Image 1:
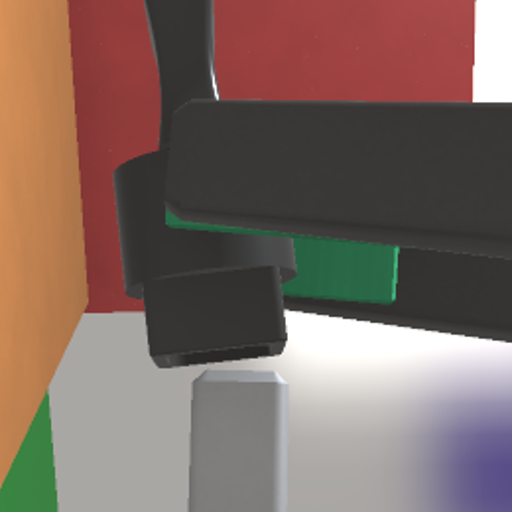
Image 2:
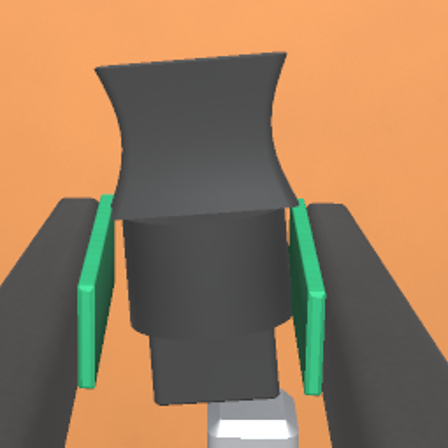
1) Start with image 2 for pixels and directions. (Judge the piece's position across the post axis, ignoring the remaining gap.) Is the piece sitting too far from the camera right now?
Yes
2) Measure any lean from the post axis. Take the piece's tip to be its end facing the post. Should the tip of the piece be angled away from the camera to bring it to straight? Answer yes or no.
yes
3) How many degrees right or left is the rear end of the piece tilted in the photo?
4° left.
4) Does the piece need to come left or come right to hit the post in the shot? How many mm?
Right, 4.4 mm
